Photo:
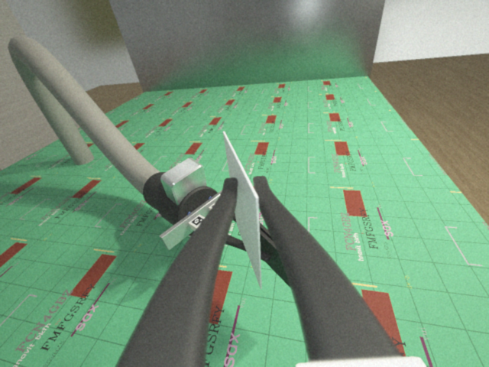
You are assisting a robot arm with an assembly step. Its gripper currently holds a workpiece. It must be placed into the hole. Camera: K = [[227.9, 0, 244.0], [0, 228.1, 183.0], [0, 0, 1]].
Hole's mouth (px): (275, 241)
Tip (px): (247, 253)
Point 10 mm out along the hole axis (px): (275, 235)
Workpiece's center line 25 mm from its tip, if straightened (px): (246, 234)
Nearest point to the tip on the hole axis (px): (276, 225)

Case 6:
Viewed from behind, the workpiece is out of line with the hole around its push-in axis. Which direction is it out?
Clockwise

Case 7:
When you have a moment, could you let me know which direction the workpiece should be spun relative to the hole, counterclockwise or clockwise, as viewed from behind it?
Counterclockwise

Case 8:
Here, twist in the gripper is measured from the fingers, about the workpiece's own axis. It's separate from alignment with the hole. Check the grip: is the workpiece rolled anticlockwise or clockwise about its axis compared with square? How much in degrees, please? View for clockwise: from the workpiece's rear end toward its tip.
Anticlockwise, 15.6°

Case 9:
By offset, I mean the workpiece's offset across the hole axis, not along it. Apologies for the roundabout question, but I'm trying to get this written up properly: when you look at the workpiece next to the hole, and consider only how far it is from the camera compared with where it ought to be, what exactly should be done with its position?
Move it farther from the camera

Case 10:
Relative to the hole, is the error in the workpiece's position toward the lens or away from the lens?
Toward the lens
